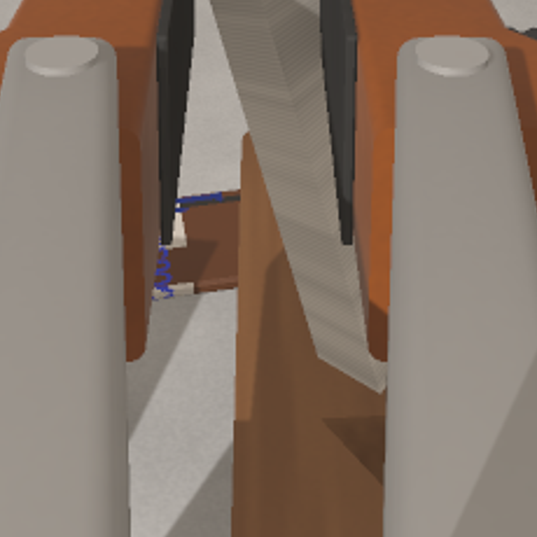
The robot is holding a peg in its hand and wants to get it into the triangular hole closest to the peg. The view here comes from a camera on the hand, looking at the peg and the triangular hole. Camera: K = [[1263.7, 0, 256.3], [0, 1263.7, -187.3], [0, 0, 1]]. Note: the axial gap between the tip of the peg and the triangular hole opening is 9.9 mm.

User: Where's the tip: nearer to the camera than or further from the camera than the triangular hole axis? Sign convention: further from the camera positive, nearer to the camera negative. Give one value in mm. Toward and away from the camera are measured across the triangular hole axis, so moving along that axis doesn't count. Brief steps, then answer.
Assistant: Tip at (375, 358), triangular hole at (390, 443)
Gap along the axis ≈ 9.9 mm
Pushed straight in, it lands at (379, 444)
Its miss has a component of 1.2 px nearer to the camera
Scale that way ≈ 7.13 px/mm
Offset = 1.2 / 7.13 = 0.2 mm
=> -0.2
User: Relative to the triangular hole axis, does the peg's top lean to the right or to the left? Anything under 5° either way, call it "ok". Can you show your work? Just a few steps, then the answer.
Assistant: Tip at (375, 358)
30 mm back along its center line: (288, 70)
If it were straight, that would be at (364, 77)
The difference has a component of 76.7 px to the left
At about 10.49 px/mm, that's 76.7 / 10.49 = 7.3 mm
Its top leans asin(7.3 / 30) = 14° that way, so its tip points to the right
=> Left
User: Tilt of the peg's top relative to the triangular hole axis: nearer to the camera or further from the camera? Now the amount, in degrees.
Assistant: Further, 9°
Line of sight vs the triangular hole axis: 50°
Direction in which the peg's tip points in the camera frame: [0.29, 0.96, 0.05]
